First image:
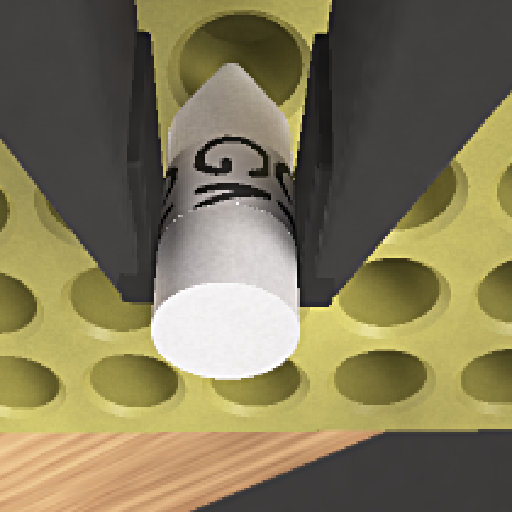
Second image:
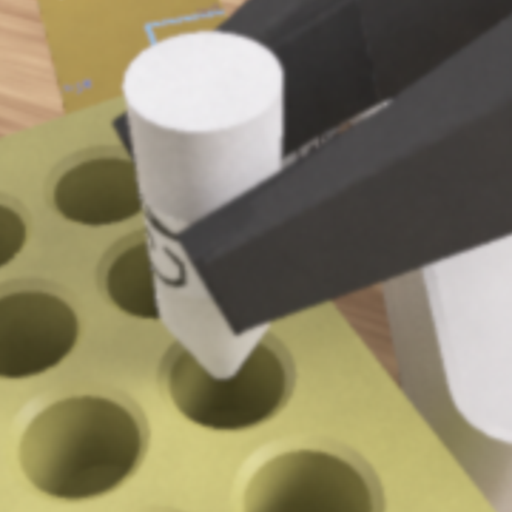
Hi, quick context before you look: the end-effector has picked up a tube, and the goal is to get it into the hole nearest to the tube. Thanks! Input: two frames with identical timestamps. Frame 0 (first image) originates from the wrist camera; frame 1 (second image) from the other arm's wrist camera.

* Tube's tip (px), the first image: (231, 75)
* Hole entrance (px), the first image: (240, 74)
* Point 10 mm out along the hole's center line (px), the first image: (240, 108)
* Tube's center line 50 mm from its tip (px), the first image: (226, 277)
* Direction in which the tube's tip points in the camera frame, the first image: [0.06, -0.73, 0.68]
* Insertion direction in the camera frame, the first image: [0.06, -0.73, 0.68]
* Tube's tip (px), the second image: (222, 367)
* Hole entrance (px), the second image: (226, 374)
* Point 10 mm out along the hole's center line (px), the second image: (224, 340)
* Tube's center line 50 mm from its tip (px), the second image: (207, 147)
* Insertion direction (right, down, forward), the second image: [0.04, 0.53, 0.85]
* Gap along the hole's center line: 0.2 mm
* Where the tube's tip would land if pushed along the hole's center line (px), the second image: (222, 368)
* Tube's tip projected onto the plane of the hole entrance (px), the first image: (231, 75)
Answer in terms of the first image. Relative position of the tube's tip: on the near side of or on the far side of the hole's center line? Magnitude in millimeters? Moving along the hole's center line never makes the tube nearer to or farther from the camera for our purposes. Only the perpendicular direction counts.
0.0 mm
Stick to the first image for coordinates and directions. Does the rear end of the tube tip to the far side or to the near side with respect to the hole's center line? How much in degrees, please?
0°
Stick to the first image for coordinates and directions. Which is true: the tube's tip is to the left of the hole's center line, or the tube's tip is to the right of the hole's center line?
Left
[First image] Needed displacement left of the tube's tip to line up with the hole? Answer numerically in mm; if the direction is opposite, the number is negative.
-1.7
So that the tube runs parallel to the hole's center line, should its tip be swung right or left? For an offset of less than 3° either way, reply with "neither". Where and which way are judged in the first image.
neither
